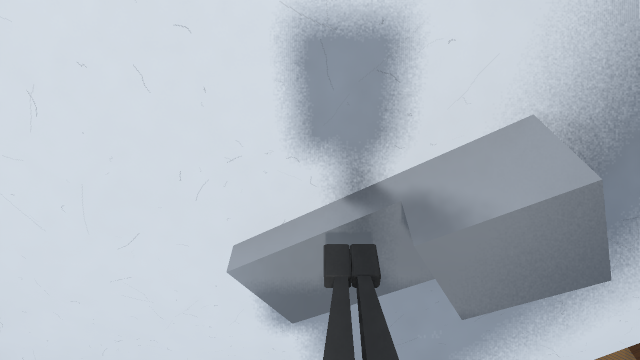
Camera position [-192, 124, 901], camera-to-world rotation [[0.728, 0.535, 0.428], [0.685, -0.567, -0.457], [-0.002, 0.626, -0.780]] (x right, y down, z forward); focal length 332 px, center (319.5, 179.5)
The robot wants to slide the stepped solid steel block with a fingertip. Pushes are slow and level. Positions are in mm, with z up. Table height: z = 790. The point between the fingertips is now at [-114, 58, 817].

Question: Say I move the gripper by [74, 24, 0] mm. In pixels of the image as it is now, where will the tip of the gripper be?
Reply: [502, 297]

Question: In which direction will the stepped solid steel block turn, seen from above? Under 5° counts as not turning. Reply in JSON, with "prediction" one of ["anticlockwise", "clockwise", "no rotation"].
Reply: {"prediction": "anticlockwise"}

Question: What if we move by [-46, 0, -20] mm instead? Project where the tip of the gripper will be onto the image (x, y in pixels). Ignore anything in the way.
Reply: [261, 153]

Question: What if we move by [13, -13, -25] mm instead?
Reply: [346, 233]

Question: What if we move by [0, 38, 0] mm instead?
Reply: [430, 197]

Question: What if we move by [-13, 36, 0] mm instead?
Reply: [401, 178]

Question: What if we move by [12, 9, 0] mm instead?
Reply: [385, 252]

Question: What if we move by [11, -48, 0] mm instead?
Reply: [290, 308]

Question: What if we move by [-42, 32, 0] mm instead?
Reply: [331, 133]
